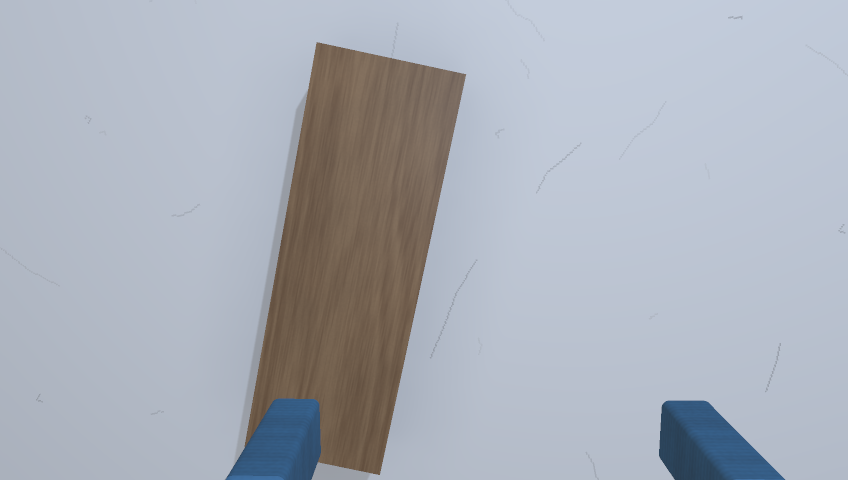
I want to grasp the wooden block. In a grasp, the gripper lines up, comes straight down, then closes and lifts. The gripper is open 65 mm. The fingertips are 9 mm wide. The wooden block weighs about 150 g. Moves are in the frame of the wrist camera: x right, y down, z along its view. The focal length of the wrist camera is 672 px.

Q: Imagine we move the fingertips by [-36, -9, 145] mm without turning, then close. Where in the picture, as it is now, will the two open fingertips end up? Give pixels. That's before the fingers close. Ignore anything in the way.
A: [287, 307] and [445, 307]

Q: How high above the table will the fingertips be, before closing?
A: 11 mm

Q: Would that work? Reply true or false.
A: false
